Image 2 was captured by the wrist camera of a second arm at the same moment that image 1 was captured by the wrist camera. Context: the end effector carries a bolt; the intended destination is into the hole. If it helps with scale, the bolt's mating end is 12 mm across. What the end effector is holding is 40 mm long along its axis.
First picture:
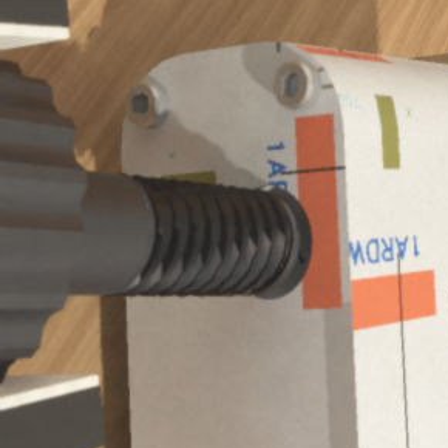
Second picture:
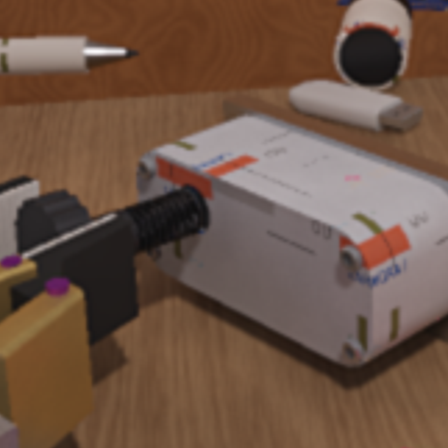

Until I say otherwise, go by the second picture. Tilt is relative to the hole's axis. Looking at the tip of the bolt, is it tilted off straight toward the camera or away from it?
Toward
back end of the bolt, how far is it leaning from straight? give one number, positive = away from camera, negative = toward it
+5°
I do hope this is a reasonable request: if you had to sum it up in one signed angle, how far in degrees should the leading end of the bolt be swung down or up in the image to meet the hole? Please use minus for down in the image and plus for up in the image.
+4°
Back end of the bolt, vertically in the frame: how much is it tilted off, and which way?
4°, up
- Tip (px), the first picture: (261, 242)
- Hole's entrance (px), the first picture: (267, 242)
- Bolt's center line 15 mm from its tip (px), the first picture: (139, 236)
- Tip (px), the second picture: (190, 210)
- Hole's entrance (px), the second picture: (193, 208)
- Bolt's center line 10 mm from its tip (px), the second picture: (155, 222)
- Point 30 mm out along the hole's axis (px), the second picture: (91, 252)
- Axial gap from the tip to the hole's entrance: 1 mm
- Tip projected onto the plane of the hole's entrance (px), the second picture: (193, 209)
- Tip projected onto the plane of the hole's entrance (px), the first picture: (267, 242)
